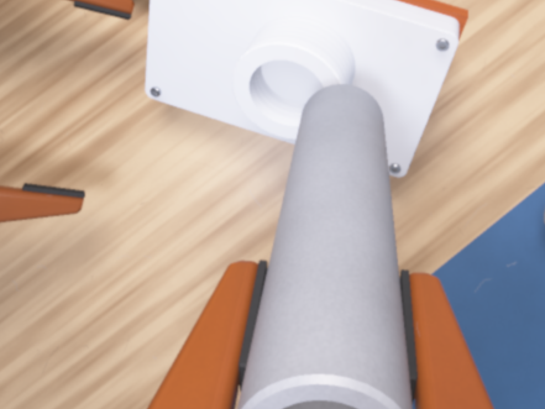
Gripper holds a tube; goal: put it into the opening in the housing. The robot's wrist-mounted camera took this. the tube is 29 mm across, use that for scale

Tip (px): [342, 122]
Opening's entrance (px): [287, 93]
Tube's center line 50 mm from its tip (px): [337, 206]
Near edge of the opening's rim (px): [298, 63]
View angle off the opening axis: 39°
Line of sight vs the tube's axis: 26°
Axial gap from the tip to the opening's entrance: 12.1 mm
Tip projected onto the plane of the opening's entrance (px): [348, 102]
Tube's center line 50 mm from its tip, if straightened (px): [306, 235]

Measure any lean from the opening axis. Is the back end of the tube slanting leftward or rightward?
It slants rightward.

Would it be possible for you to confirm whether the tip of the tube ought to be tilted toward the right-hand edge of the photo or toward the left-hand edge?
It ought to be tilted toward the right-hand edge.

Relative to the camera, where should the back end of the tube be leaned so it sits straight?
Away from the camera

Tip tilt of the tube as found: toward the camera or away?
As found, the tip is tilted 15° away from the camera.
